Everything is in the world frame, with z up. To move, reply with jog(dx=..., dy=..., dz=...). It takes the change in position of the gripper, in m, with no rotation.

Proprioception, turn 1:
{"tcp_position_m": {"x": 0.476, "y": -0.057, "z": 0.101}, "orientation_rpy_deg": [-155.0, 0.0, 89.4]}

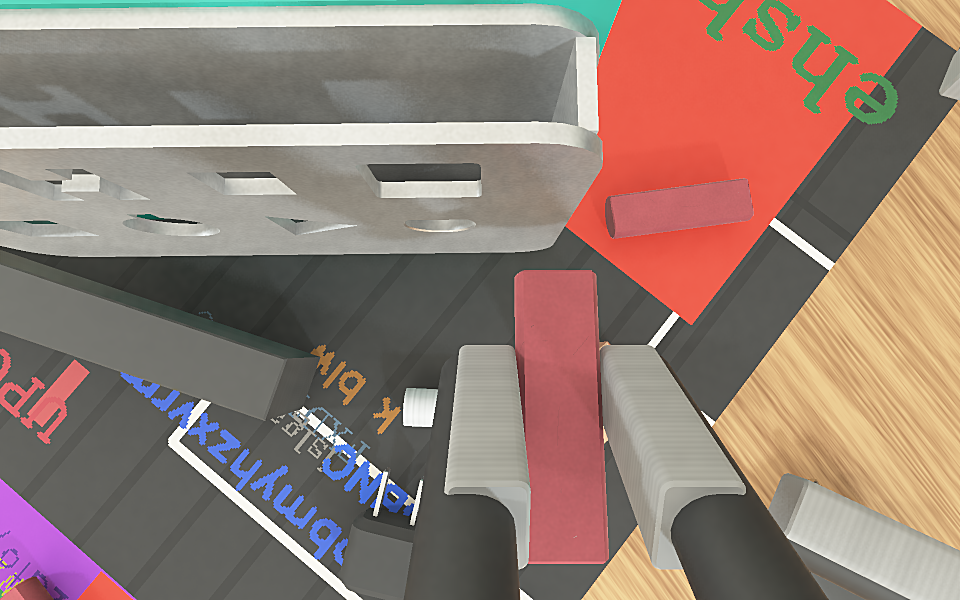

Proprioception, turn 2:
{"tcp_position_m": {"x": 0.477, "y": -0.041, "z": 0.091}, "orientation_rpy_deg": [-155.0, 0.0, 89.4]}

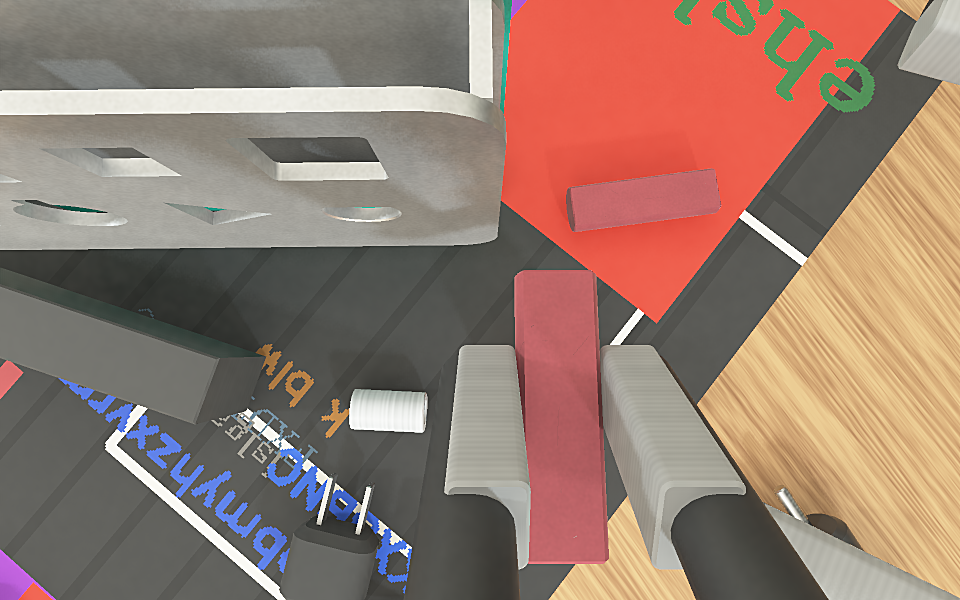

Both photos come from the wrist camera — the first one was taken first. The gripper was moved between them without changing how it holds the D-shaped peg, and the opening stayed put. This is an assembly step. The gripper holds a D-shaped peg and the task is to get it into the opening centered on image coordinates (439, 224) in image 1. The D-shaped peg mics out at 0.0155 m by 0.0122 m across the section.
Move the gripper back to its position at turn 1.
jog(dx=-0.001, dy=-0.016, dz=0.010)
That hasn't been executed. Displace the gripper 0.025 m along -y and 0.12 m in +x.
jog(dx=0.120, dy=-0.025, dz=0.000)
